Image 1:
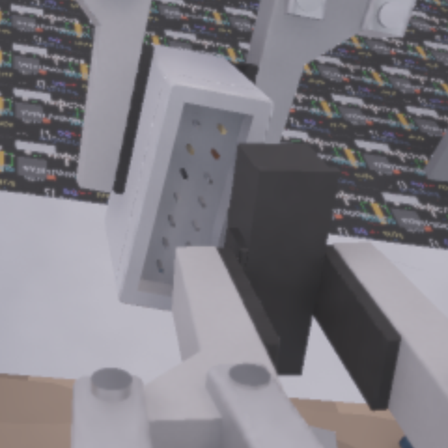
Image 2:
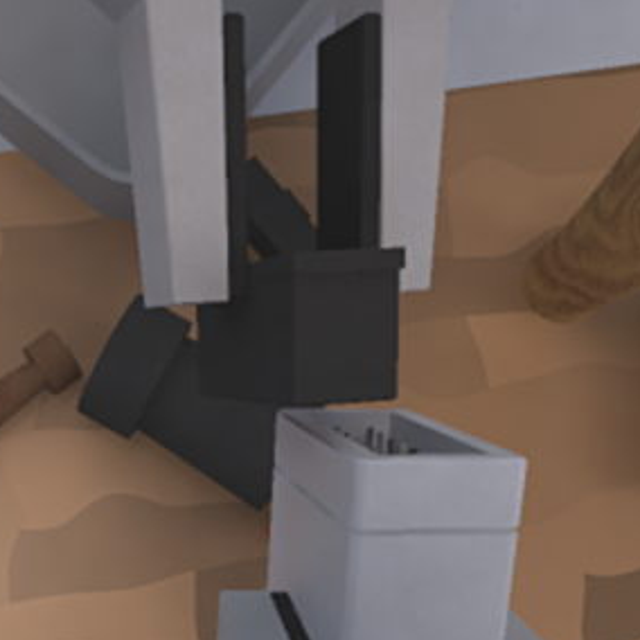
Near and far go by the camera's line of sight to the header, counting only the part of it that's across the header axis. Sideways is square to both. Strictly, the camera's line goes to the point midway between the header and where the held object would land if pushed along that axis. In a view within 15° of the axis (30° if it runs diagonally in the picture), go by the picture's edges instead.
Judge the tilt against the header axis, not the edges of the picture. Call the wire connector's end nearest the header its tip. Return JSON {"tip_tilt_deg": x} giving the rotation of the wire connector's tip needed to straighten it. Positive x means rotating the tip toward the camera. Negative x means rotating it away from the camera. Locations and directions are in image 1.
{"tip_tilt_deg": -5.1}

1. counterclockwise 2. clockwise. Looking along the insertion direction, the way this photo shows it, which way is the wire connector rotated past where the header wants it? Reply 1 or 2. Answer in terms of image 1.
1

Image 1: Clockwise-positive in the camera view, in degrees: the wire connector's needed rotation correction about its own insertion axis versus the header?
9.0°

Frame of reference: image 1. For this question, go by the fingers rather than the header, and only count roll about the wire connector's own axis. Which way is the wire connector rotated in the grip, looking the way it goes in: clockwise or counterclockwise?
clockwise

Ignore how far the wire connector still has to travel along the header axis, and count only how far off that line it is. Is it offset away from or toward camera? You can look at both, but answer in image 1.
Away

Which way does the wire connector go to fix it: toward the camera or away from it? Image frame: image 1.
Toward the camera, 9.0 mm.

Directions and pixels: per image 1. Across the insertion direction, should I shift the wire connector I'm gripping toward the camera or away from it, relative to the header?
I should shift it toward the camera.

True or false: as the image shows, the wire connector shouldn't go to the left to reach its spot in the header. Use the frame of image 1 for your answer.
False

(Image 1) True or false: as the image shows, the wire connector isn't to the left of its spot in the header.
True
